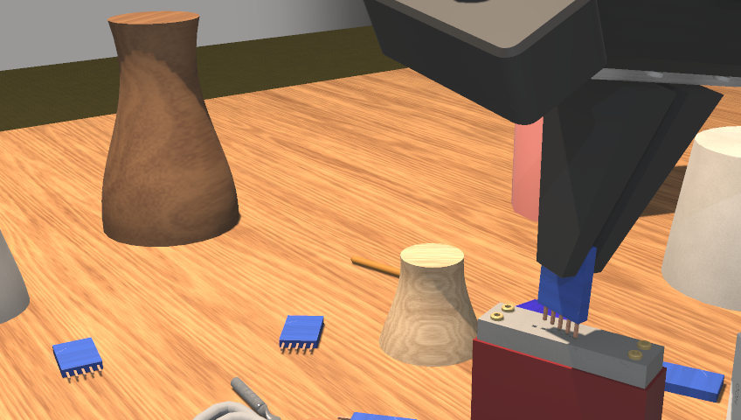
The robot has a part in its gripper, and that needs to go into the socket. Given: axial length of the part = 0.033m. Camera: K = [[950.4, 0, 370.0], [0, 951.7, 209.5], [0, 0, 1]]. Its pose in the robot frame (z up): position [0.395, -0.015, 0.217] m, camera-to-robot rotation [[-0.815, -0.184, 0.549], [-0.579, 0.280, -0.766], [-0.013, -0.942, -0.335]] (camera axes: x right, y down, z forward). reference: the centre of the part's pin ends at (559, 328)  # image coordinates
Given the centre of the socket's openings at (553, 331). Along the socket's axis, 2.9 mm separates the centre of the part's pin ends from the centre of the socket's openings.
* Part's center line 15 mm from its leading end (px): (564, 289)
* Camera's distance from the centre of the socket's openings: 33.7 cm
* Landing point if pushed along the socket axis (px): (559, 335)

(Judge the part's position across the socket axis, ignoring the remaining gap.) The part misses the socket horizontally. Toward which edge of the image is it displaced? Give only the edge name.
right

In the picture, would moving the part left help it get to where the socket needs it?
Yes

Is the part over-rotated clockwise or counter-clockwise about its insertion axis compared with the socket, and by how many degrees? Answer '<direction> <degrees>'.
clockwise 18

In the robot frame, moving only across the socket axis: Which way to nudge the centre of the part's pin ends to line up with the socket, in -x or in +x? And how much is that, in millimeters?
+x, 3 mm

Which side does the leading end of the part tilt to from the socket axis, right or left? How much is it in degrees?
Left, 3 degrees

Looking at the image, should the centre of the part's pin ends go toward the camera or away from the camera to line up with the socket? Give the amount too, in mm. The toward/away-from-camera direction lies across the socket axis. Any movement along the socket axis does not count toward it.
Away, 3 mm

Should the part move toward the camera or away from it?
away

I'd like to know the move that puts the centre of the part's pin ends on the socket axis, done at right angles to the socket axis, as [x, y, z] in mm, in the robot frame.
[3.4, -2.2, 0.0]

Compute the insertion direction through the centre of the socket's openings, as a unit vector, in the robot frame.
[0.00, 0.00, -1.00]

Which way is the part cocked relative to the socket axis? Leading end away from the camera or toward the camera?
Away

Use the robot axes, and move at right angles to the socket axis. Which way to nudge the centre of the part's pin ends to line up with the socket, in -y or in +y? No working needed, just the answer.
-y

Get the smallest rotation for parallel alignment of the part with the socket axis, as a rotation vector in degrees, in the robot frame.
[1, 4, 0]
